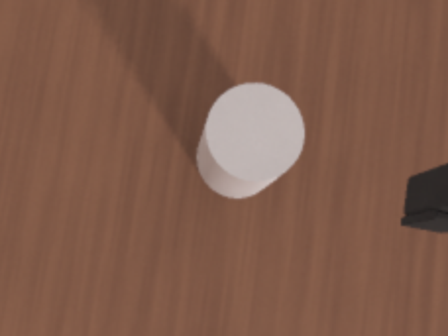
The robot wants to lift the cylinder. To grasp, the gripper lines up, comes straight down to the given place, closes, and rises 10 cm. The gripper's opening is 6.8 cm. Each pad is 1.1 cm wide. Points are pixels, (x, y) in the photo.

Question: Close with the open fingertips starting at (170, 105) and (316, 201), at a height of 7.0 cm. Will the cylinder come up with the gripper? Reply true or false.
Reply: true
